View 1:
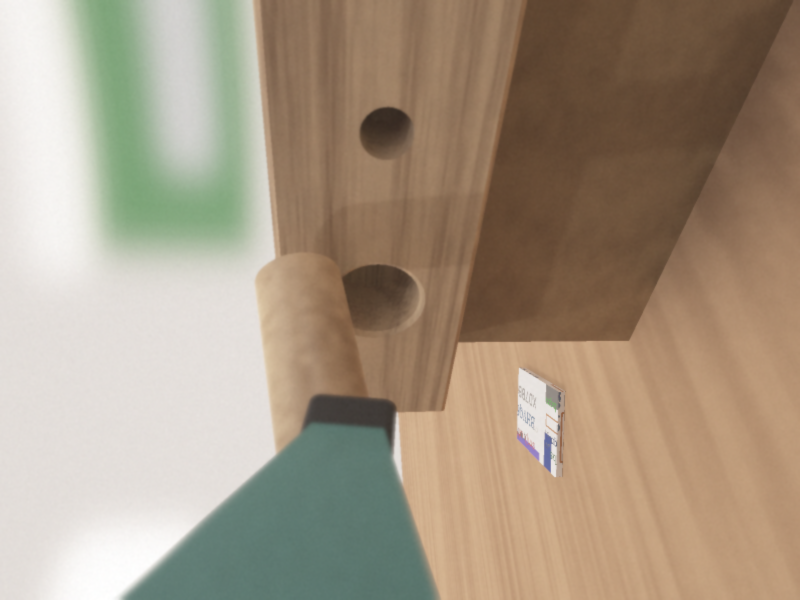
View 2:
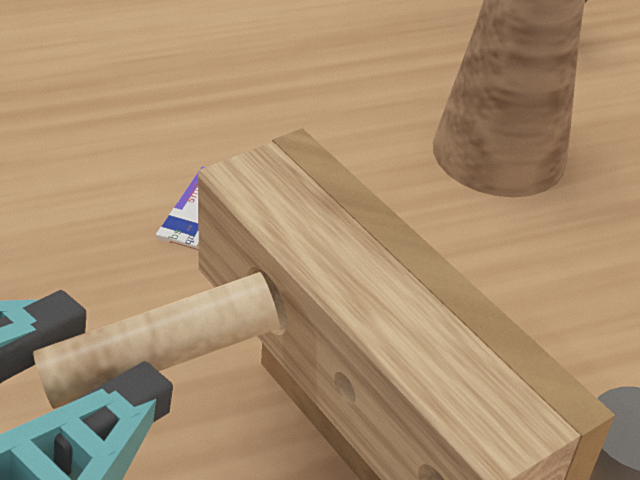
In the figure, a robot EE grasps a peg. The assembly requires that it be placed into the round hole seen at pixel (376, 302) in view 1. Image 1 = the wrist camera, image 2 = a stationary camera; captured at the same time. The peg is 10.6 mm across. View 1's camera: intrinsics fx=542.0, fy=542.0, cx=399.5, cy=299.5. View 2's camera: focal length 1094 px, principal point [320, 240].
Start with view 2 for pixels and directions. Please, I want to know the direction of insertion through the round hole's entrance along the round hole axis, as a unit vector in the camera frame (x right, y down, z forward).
[0.81, -0.36, 0.47]
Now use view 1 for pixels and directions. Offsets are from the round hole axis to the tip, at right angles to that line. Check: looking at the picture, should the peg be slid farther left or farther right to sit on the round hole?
Farther right
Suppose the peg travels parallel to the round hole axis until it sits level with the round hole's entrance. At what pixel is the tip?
[300, 255]
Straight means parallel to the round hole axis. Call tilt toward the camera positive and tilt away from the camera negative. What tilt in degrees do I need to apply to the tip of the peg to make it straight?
-14.9°
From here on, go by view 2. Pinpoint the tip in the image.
[269, 300]
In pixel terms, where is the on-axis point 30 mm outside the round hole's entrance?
[126, 365]
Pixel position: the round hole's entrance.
[266, 301]
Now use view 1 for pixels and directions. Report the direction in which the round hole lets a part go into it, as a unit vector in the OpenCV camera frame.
[-0.09, -0.64, 0.76]
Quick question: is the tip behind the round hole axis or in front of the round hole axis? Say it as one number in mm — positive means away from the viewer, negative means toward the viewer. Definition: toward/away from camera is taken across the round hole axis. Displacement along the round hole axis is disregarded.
-8.2
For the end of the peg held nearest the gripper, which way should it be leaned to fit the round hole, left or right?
left
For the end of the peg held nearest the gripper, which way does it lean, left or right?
right
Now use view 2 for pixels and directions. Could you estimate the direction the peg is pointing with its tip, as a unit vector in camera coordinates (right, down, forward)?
[0.93, -0.32, 0.18]
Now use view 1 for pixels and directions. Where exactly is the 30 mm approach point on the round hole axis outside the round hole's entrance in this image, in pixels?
[393, 493]
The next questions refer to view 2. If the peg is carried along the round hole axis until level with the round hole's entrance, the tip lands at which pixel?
[293, 288]
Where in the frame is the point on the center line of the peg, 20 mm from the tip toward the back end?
[162, 338]
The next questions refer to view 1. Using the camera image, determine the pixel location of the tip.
[298, 280]
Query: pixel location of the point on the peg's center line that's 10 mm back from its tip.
[310, 349]
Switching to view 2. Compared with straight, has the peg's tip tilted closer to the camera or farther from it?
Closer to the camera.
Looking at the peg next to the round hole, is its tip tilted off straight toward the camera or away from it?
Its tip is tilted off toward the camera.
